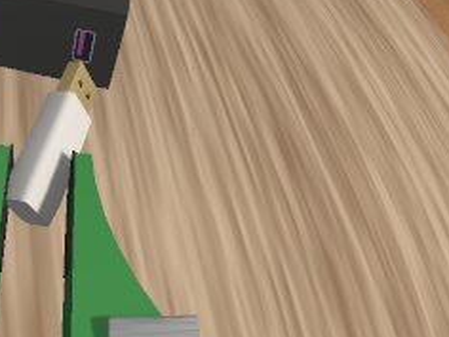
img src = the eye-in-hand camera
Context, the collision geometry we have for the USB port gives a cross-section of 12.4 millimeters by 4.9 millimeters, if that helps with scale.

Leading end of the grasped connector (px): (83, 75)
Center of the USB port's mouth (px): (83, 46)
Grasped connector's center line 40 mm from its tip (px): (33, 194)
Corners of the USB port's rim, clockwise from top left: (77, 30), (94, 33), (88, 61), (73, 58)
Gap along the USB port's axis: 7 mm
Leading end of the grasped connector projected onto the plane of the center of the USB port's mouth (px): (87, 57)
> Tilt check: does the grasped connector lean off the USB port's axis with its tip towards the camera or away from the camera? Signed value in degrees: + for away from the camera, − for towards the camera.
-0.1
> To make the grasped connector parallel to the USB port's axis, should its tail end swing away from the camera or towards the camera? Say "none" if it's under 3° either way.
none
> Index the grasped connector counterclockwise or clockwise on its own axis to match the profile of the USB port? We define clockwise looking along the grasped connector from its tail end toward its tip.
Clockwise
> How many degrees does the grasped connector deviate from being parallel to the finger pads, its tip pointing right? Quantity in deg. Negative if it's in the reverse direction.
15.7
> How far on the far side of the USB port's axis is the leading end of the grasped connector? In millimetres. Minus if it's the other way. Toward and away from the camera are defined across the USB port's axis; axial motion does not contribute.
4
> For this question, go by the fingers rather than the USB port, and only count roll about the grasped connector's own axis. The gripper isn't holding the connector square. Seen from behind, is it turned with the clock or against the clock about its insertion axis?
It's turned against the clock.
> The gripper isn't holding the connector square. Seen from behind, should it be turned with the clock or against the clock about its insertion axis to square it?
It should be turned with the clock.
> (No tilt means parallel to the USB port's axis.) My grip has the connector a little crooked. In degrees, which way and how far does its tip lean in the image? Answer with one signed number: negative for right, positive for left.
-7.9°
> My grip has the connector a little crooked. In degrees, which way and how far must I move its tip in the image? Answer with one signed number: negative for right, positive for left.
7.9°
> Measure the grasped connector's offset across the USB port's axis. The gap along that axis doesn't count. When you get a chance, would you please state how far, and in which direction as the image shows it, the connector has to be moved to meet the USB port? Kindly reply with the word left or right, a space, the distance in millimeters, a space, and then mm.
left 2 mm
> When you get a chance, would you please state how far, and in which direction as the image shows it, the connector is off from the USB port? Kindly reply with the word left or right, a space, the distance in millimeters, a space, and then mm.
right 2 mm
